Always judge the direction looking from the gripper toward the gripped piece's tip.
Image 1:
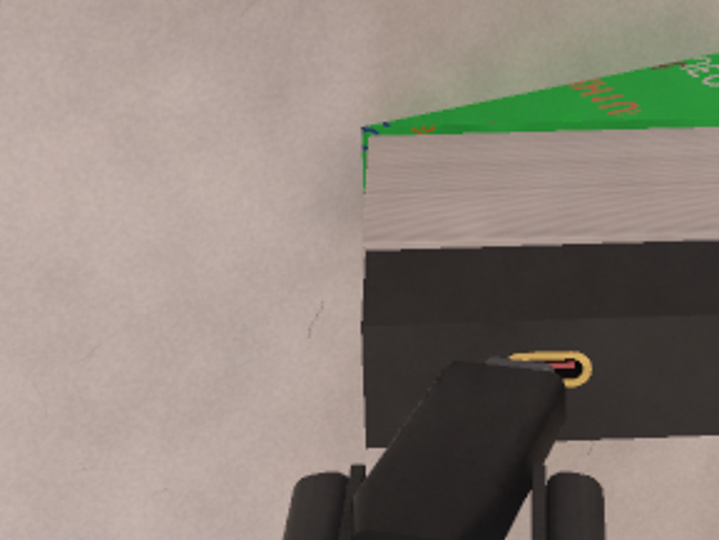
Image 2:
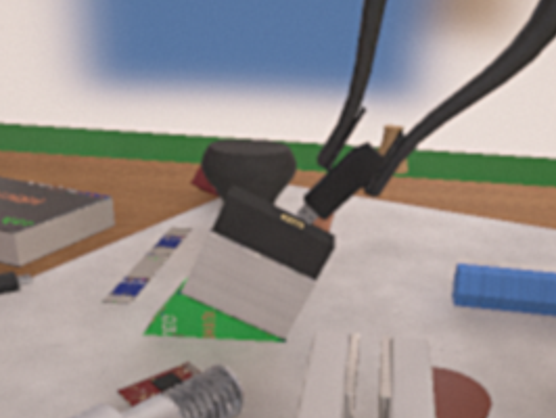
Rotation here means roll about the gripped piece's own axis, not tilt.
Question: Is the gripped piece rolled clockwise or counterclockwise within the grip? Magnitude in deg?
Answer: clockwise, 1°
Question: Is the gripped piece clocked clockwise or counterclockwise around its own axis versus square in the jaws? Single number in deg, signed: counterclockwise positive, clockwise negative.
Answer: -1
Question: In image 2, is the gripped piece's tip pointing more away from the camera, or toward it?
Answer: away
